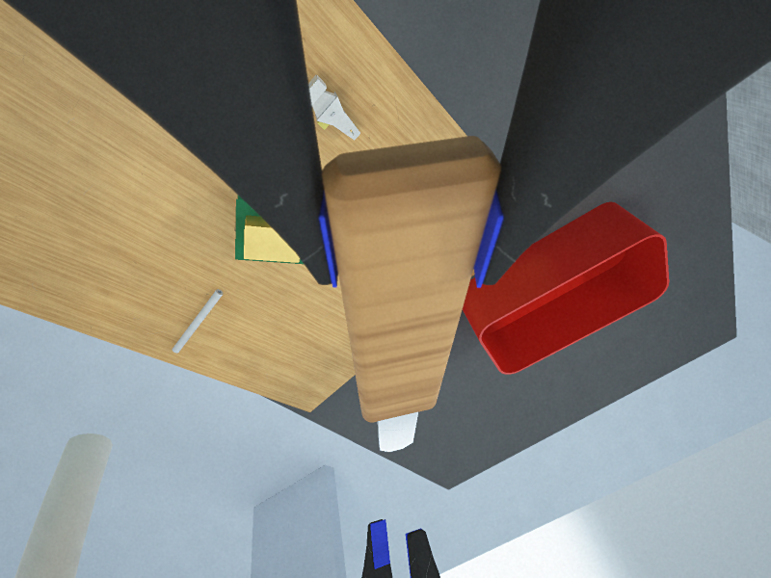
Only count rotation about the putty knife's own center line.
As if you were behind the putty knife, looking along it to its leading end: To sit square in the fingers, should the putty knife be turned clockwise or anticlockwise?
clockwise
